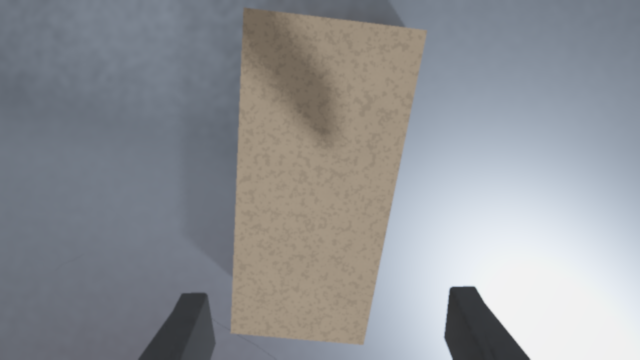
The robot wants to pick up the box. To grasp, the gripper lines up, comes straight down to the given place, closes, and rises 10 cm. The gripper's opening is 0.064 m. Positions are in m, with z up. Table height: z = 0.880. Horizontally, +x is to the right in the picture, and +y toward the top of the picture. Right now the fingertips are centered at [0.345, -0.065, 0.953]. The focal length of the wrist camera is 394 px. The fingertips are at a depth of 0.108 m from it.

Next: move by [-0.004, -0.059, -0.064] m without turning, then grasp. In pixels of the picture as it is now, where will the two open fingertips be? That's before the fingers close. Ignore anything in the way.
[250, 322] and [383, 319]

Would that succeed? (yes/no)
no

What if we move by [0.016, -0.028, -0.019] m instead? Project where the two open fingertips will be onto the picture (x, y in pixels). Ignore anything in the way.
[280, 346] and [465, 341]

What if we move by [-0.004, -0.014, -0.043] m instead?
[233, 269] and [397, 265]
